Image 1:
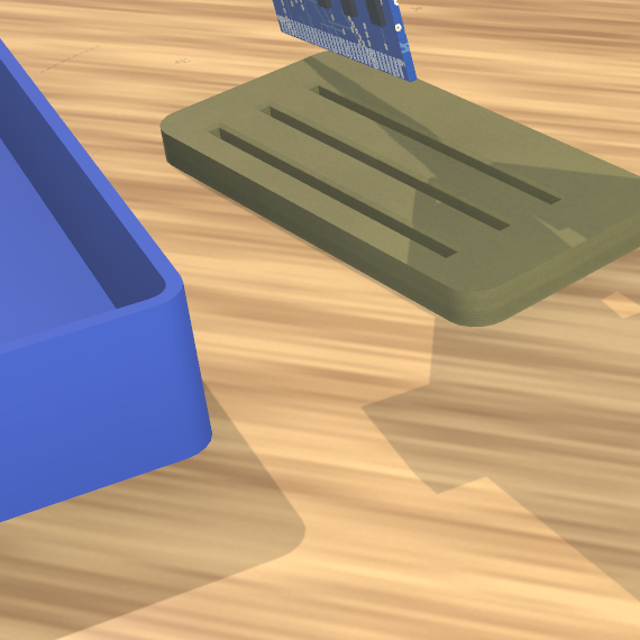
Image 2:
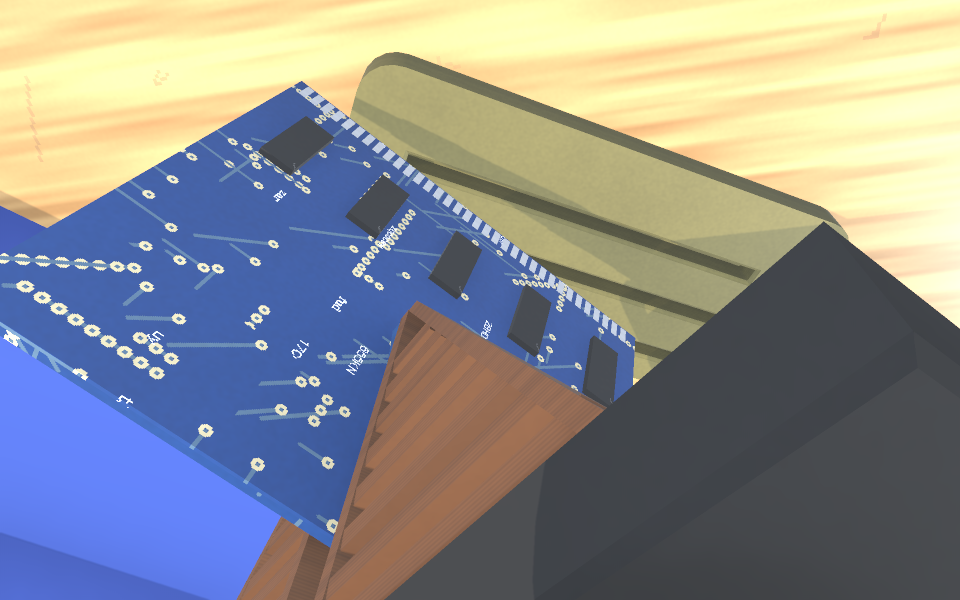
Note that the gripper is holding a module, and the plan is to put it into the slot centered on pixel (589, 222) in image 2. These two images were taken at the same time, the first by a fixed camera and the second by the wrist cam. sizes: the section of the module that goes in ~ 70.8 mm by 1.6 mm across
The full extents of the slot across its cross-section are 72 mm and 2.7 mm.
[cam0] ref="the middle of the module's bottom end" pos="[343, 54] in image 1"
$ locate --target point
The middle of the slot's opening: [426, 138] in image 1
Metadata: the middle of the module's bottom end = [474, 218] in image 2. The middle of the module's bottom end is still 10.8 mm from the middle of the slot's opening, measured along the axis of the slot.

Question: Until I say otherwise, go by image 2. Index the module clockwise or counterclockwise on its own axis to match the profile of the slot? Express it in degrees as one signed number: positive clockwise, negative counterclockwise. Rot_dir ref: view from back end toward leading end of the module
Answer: -15
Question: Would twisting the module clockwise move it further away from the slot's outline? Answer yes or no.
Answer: Yes
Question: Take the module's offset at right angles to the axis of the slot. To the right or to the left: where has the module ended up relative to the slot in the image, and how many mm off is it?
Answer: To the left, 20.1 mm
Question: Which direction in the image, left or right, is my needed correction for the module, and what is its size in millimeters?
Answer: Right, 20.1 mm
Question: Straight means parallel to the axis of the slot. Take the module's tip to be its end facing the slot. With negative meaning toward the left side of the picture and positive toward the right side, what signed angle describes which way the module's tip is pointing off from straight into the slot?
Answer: +12°
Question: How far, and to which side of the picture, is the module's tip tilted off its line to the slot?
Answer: 12° to the right
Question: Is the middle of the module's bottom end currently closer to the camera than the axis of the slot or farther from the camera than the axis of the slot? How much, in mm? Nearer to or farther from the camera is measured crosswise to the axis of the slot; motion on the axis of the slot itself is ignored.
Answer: 10.5 mm closer
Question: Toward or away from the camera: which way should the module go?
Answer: Away from the camera
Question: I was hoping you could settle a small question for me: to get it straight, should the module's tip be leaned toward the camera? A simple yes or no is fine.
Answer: Yes
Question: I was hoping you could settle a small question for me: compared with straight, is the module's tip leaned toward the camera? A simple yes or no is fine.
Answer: No
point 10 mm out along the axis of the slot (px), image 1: [422, 90]
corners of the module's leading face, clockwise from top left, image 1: [283, 33], [290, 31], [414, 78], [406, 81]
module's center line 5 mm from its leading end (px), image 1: [337, 29]
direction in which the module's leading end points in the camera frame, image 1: [0.22, 0.87, 0.43]
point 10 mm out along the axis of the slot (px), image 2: [596, 251]
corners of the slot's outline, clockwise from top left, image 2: [410, 155], [754, 271], [746, 282], [405, 168]
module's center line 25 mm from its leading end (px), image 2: [433, 294]
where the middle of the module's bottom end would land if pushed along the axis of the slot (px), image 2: [474, 188]
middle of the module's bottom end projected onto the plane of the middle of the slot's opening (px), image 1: [349, 104]
